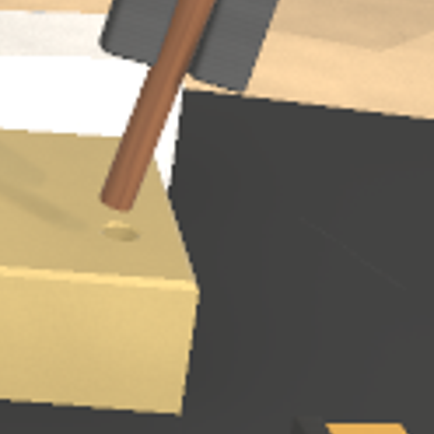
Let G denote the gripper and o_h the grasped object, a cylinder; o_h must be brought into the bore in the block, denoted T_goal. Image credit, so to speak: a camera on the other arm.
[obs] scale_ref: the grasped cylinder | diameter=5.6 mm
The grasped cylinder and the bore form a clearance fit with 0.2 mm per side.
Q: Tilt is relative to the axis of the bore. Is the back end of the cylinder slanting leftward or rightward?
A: It slants rightward.
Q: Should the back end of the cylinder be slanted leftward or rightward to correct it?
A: It should be slanted leftward.
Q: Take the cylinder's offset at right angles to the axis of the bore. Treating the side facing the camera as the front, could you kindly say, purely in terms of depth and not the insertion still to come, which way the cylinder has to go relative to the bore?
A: Toward the back
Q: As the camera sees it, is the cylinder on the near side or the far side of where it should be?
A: the near side
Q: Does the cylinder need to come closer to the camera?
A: No.
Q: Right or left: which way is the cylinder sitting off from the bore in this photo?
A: left
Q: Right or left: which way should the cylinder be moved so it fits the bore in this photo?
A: right
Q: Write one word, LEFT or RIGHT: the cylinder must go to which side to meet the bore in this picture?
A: RIGHT
